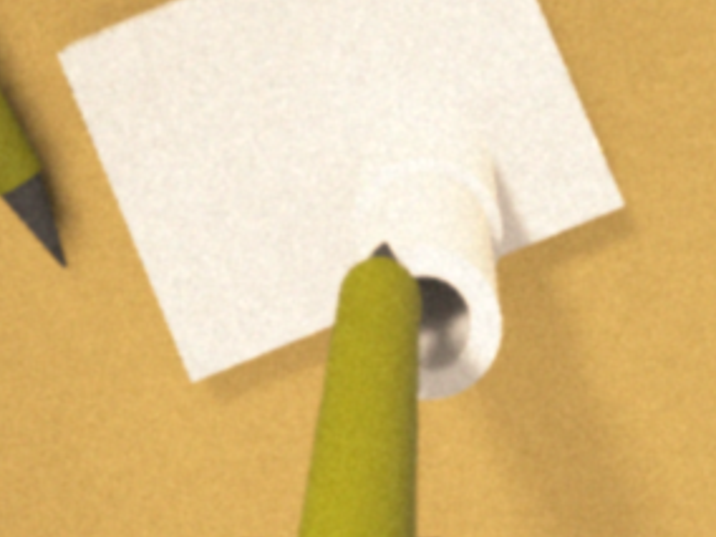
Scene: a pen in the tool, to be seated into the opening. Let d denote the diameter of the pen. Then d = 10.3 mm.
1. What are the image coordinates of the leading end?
[384, 243]

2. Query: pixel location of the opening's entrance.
[425, 323]

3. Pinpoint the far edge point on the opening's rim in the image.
[423, 370]

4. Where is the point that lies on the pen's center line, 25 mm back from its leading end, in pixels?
[377, 318]

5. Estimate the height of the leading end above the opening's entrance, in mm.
2

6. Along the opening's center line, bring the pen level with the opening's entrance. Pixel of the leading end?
[384, 239]

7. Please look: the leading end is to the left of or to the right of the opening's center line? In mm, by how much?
6 mm left

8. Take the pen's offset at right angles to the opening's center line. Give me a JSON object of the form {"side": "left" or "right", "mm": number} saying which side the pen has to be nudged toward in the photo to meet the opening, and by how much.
{"side": "right", "mm": 6}

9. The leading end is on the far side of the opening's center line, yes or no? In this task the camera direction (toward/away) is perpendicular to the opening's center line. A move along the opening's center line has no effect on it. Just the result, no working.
No

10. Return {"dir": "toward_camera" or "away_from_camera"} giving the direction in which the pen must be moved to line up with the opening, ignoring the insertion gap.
{"dir": "away_from_camera"}
